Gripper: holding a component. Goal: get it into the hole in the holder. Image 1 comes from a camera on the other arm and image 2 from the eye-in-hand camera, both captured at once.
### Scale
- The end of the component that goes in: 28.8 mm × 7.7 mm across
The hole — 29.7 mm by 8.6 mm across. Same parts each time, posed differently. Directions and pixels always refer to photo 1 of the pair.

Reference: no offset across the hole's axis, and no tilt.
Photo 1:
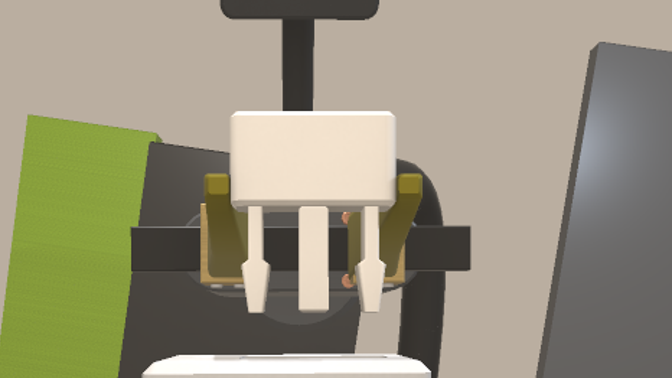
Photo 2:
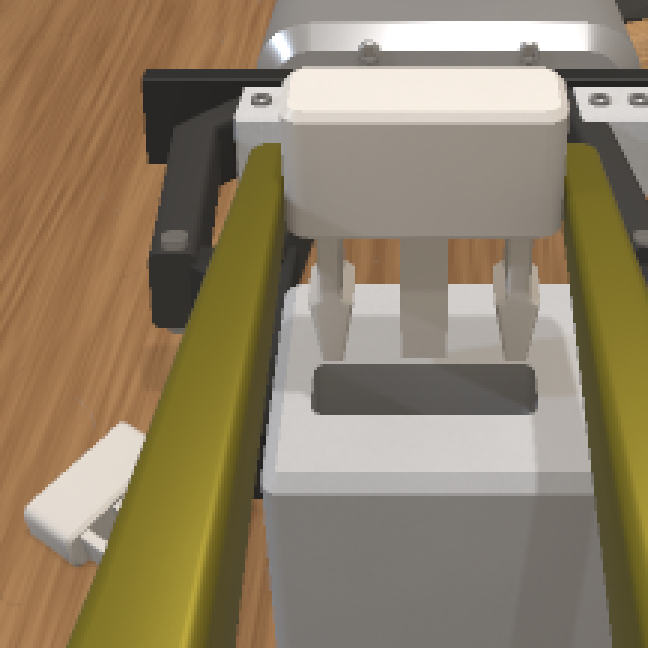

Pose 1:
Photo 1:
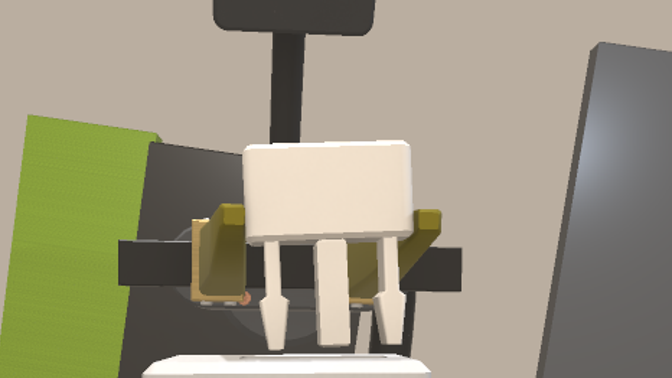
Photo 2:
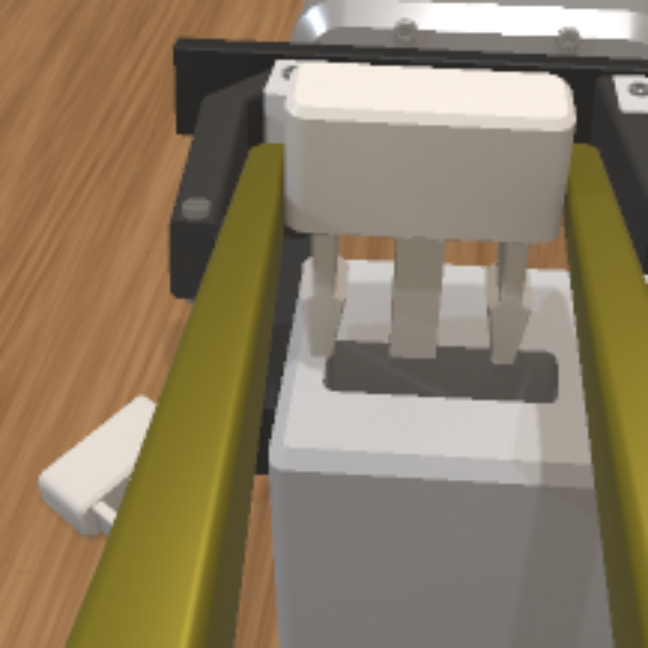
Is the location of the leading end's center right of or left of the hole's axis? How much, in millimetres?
4 mm right
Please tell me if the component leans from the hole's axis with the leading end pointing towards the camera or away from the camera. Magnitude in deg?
0 degrees
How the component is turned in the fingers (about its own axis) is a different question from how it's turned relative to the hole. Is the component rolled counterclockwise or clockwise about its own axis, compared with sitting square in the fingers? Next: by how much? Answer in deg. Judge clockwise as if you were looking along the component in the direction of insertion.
0 degrees
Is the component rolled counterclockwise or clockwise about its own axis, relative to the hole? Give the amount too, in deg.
3 degrees counterclockwise
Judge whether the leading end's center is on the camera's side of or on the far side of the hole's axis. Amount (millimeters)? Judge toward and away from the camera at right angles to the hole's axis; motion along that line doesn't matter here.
3 mm to the camera's side
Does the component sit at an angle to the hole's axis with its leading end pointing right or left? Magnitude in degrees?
2 degrees right
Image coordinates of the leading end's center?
[333, 346]
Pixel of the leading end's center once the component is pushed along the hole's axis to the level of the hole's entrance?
[333, 357]
